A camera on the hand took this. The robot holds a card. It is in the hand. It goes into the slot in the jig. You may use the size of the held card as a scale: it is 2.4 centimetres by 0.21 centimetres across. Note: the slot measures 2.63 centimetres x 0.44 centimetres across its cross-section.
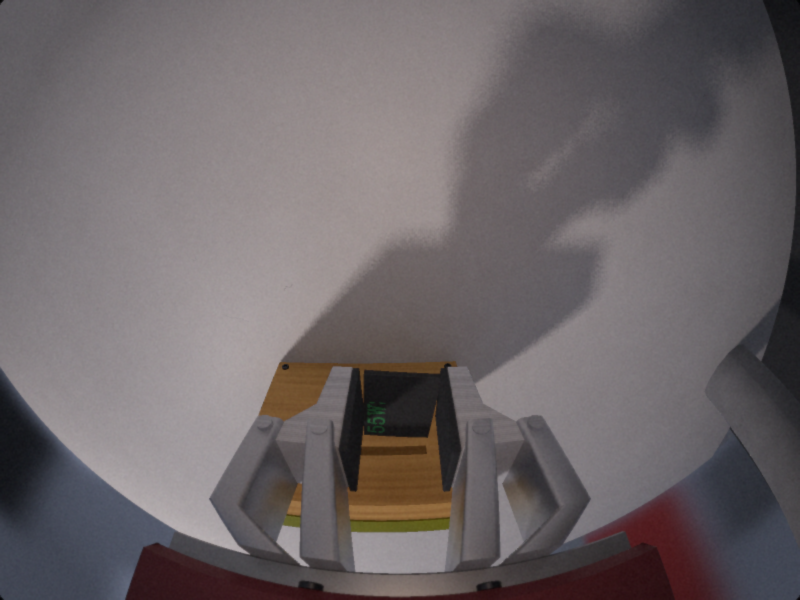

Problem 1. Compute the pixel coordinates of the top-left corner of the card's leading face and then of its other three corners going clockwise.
(364,430), (427,433), (427,438), (363,435)
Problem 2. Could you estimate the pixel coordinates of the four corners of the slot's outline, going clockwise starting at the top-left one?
(361,446), (426,445), (426,454), (360,455)
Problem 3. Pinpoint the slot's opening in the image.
(393,450)
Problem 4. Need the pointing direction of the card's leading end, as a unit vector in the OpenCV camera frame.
[-0.07, 0.87, 0.48]
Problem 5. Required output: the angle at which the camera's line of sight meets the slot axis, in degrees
33
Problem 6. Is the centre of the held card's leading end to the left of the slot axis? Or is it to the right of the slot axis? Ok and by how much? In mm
1.0 mm right
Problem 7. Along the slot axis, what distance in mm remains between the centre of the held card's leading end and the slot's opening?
11.1 mm
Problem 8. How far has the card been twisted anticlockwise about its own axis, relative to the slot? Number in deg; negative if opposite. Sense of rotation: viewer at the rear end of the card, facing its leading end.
-2
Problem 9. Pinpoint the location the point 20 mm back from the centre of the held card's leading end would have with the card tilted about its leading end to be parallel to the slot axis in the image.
(395,399)
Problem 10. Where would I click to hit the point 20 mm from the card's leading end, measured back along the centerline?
(400,400)
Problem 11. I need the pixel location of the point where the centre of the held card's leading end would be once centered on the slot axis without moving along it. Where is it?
(393,435)
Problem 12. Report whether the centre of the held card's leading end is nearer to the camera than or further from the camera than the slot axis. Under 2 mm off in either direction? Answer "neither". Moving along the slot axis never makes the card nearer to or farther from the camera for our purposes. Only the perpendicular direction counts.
neither
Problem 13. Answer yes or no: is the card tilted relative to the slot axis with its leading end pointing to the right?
No
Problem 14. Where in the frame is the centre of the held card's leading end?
(396,434)
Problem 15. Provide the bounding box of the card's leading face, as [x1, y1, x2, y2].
[363, 430, 427, 438]
